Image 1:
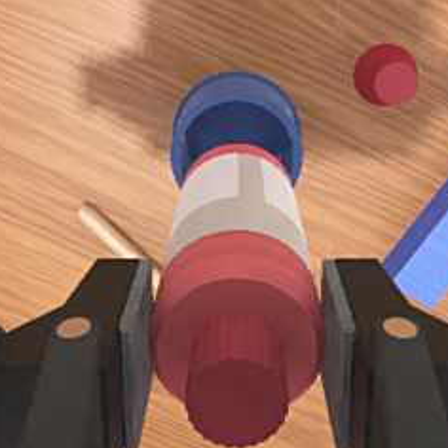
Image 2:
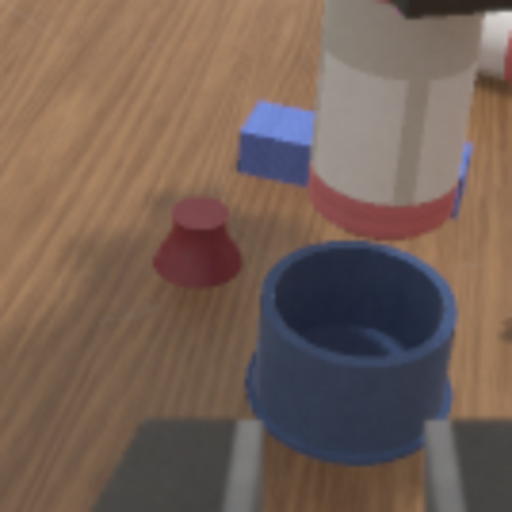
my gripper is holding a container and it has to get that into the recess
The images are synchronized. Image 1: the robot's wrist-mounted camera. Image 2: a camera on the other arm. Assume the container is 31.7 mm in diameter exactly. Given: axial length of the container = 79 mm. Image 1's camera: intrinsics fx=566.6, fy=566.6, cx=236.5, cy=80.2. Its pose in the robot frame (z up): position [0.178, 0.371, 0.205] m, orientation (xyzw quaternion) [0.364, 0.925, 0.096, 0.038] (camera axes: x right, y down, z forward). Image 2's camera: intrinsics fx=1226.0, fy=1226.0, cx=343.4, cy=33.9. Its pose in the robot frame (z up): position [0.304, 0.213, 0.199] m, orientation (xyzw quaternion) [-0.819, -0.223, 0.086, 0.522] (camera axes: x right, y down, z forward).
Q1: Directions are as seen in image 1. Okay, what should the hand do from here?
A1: It's lined up and straight, so push it straight in.
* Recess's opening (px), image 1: (236, 156)
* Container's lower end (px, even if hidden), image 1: (237, 194)
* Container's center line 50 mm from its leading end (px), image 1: (237, 293)
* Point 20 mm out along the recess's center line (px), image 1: (236, 179)
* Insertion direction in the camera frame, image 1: [0.00, -0.21, 0.98]
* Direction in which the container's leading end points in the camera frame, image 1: [0.00, -0.21, 0.98]
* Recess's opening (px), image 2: (359, 299)
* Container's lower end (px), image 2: (380, 202)
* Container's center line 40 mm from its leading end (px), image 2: (401, 36)
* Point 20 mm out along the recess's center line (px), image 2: (368, 225)
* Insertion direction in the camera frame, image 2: [-0.09, 0.89, 0.44]
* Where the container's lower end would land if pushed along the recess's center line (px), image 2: (368, 297)
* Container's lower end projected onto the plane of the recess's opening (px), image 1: (237, 163)
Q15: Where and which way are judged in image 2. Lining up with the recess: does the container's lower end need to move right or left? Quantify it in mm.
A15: Left, 1.9 mm
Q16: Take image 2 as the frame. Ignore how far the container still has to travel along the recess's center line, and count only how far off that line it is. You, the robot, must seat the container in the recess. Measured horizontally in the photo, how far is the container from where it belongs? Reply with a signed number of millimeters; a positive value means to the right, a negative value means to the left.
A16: +1.9 mm
